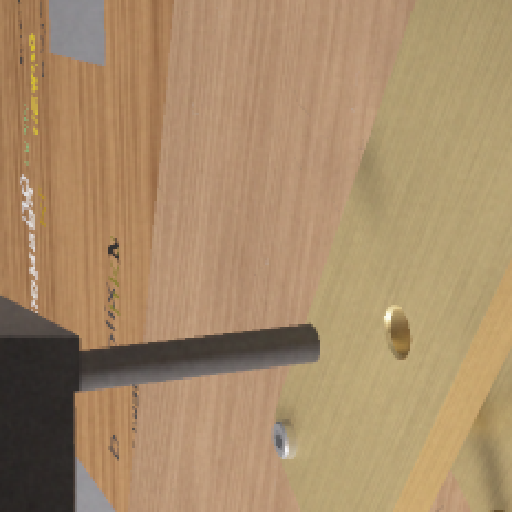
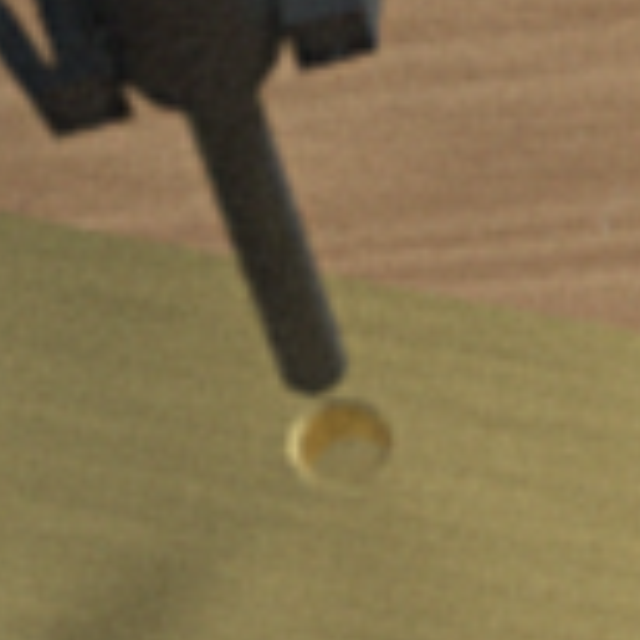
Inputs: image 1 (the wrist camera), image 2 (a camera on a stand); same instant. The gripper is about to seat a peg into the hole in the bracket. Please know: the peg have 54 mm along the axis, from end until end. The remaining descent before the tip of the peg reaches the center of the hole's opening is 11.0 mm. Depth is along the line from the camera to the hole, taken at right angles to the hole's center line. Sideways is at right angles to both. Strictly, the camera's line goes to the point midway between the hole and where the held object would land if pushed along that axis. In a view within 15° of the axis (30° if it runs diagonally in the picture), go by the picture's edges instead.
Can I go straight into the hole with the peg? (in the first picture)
Yes. It's lined up and straight, so guide it straight in.
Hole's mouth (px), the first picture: [397, 332]
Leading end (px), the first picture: [312, 342]
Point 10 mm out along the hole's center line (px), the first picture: [319, 341]
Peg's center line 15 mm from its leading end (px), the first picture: [189, 357]
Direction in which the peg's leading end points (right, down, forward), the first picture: [0.96, -0.06, 0.28]
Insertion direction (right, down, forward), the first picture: [0.96, -0.05, 0.29]
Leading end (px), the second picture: [313, 364]
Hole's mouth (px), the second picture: [340, 441]
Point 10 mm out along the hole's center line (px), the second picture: [314, 371]
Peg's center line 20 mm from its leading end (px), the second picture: [258, 208]
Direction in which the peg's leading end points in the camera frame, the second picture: [0.00, 0.40, 0.91]
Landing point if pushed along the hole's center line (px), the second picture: [340, 441]
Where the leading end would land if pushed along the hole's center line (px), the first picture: [397, 332]
